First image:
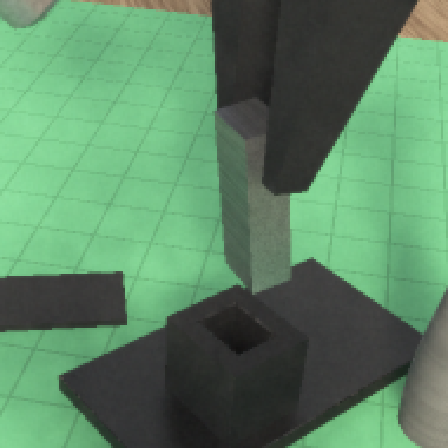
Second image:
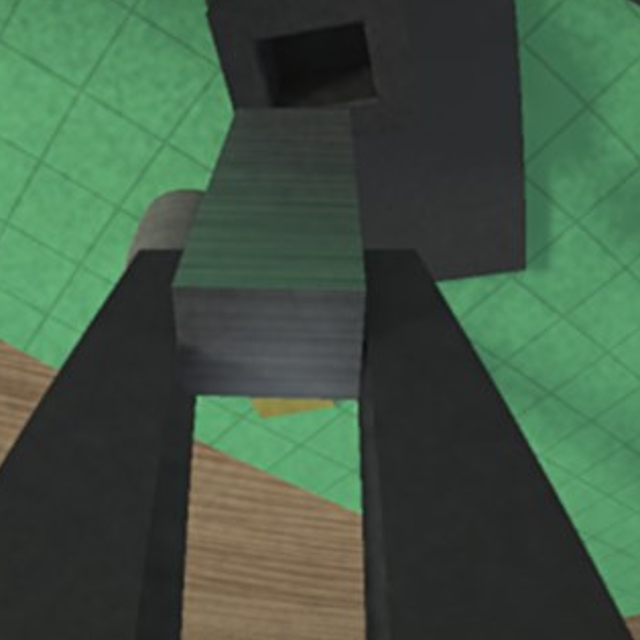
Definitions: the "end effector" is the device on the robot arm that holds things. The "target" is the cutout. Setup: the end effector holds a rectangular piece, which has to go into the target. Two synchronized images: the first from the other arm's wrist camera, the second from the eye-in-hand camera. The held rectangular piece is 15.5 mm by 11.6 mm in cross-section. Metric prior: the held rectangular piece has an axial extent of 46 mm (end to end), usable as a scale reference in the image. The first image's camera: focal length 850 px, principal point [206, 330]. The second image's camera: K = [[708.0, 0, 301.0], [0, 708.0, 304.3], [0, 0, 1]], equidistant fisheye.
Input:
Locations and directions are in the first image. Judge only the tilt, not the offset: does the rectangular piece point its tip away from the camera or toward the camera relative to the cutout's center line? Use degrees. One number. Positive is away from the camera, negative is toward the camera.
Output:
4
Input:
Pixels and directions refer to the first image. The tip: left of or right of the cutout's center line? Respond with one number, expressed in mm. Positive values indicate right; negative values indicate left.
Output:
4
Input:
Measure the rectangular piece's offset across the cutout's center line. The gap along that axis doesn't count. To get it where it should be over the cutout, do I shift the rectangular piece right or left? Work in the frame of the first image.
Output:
left
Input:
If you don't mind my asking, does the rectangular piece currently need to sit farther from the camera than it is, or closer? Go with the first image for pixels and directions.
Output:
farther
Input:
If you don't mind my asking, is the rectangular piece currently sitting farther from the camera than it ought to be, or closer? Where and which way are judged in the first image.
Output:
closer
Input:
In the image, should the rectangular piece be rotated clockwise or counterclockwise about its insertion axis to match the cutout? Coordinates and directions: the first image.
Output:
counterclockwise
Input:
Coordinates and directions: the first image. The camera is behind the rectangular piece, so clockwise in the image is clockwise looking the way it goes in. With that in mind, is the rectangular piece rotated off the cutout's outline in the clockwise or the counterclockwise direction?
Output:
It's rotated off in the clockwise direction.
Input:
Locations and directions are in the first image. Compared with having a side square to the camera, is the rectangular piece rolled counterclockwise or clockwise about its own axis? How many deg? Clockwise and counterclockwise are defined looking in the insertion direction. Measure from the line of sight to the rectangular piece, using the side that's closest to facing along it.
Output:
28 deg counterclockwise
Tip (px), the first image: [257, 270]
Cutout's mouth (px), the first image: [236, 327]
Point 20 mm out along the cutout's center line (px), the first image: [241, 271]
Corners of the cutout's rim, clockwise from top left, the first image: [198, 320], [235, 303], [275, 334], [238, 353]
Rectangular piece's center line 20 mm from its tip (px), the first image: [254, 209]
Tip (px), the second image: [292, 147]
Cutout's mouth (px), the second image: [317, 70]
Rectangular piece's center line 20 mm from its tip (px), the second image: [285, 210]
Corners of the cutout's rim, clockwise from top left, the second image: [255, 42], [364, 23], [377, 99], [274, 116]
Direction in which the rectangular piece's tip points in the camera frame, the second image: [0.03, -0.56, 0.83]
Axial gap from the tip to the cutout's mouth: 22 mm
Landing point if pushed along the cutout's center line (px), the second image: [297, 86]
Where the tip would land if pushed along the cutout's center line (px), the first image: [251, 331]
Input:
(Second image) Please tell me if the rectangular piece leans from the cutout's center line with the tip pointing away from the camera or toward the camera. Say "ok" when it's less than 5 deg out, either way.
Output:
Away
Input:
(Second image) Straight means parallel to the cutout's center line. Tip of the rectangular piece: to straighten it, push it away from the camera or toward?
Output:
Toward
